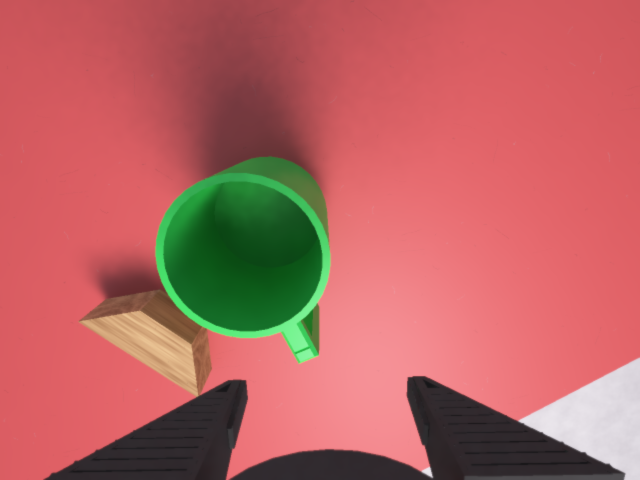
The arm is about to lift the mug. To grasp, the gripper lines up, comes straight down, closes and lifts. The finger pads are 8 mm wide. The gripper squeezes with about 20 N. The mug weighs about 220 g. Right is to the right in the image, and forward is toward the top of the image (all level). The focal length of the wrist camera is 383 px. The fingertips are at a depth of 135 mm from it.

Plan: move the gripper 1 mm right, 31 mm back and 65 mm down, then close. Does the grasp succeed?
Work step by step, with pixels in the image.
Open fingertips: [275, 359] and [379, 356]
Their height above the table: 73 mm
Way in: clear.
The fingers overlap it by 5 mm from their tips.
They meet a corner or a slope.
That's too steep for friction to hold.
Answer: No.
